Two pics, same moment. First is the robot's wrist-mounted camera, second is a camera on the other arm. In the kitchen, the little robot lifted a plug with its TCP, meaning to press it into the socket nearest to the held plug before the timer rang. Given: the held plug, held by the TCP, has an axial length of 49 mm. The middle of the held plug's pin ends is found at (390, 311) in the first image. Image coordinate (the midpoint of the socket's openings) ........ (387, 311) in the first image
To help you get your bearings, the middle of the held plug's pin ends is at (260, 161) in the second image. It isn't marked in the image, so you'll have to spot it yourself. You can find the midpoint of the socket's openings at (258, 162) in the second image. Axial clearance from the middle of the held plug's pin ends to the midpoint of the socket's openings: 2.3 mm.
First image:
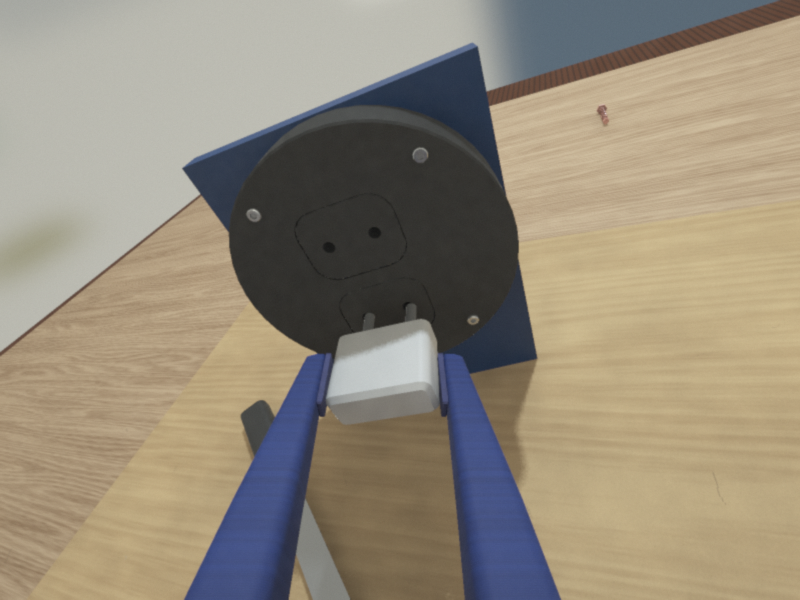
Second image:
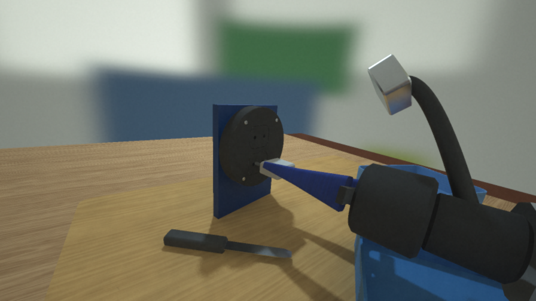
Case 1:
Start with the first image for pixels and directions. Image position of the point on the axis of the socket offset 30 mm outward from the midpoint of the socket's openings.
(385, 363)
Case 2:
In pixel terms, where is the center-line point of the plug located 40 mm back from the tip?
(383, 387)
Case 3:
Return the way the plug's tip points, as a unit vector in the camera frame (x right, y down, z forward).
[0.04, -0.65, 0.76]
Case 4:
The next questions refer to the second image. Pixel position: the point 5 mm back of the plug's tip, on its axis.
(262, 162)
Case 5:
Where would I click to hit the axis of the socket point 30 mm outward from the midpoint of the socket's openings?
(274, 168)
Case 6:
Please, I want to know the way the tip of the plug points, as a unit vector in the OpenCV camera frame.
[-0.72, -0.24, 0.65]
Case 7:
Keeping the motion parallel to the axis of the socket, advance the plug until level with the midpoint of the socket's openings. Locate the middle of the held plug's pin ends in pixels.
(259, 161)
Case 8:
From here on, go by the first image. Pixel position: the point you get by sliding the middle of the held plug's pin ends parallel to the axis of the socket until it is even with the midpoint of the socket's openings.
(390, 307)
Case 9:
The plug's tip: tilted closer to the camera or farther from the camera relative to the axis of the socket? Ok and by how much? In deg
Closer, 1°
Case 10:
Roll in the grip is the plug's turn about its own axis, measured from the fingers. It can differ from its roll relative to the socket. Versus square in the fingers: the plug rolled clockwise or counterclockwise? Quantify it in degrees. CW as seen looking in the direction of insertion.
Counterclockwise, 19°
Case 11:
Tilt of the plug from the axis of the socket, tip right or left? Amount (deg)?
Right, 2°
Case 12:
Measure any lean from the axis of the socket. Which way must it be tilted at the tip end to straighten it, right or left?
left
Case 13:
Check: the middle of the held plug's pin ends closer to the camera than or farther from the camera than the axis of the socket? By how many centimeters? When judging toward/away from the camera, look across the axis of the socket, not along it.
Closer, 0.2 cm
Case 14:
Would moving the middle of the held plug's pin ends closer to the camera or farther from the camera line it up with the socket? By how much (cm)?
Farther, 0.2 cm
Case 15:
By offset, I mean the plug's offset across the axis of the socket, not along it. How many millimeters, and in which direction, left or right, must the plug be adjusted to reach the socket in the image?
1 mm, left
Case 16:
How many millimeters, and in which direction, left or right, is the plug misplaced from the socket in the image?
1 mm, right
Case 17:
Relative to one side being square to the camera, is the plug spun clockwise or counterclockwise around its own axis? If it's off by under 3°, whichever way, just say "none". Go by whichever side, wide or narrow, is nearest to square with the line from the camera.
Counterclockwise
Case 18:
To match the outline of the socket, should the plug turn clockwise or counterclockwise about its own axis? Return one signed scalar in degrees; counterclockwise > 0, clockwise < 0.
1
